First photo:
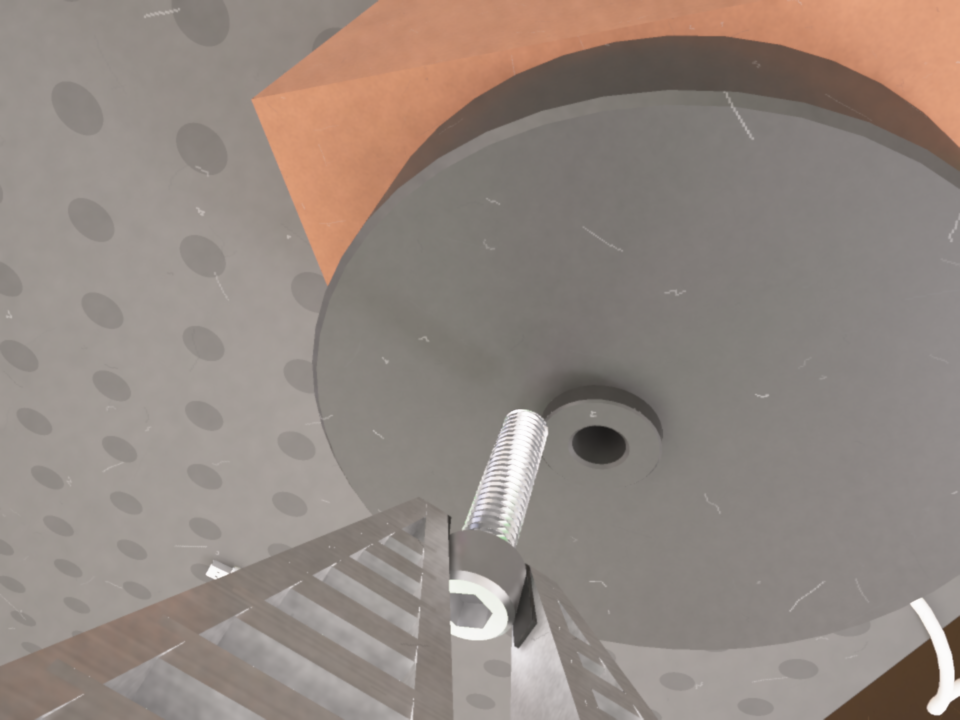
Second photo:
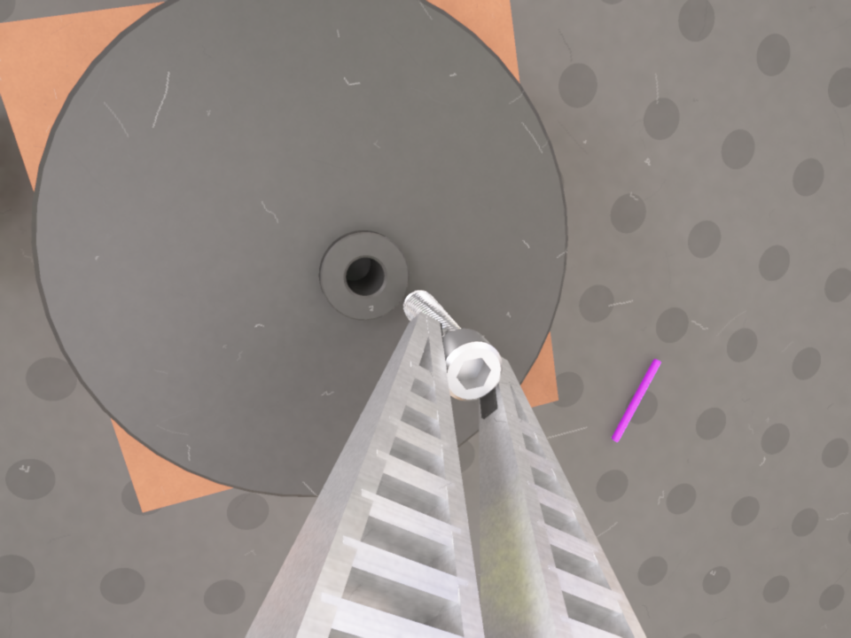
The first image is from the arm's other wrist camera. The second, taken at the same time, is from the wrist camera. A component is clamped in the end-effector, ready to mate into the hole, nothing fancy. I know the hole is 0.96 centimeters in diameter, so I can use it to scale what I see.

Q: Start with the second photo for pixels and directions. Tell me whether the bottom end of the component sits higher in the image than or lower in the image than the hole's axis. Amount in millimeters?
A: 6.8 mm lower
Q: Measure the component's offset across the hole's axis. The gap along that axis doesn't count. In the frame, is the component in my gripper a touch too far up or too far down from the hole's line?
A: down
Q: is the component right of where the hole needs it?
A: yes
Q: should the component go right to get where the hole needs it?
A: no
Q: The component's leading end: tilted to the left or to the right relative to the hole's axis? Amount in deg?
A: 2 deg left
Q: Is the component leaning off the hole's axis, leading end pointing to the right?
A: no
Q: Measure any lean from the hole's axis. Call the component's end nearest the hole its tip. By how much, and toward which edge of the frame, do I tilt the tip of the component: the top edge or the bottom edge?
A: 7° toward the bottom edge
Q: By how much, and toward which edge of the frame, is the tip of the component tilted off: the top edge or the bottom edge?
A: 7° toward the top edge
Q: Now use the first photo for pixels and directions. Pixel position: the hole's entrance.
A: x=598, y=447
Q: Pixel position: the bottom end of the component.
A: x=525, y=427
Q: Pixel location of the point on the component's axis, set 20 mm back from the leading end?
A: x=500, y=505
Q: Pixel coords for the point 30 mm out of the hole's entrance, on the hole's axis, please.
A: x=583, y=591
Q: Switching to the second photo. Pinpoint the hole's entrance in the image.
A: x=365, y=277
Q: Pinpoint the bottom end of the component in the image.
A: x=418, y=305
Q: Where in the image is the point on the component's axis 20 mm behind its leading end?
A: x=442, y=335
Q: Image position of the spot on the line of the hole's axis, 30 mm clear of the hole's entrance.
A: x=388, y=302
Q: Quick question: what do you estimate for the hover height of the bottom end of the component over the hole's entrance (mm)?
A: 3.7
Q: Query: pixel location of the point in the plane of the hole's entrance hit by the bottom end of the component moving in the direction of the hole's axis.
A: x=415, y=302
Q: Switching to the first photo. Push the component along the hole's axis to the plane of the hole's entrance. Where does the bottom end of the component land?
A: x=528, y=412
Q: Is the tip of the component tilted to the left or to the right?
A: The tip is tilted to the right.
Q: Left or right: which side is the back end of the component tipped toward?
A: Left
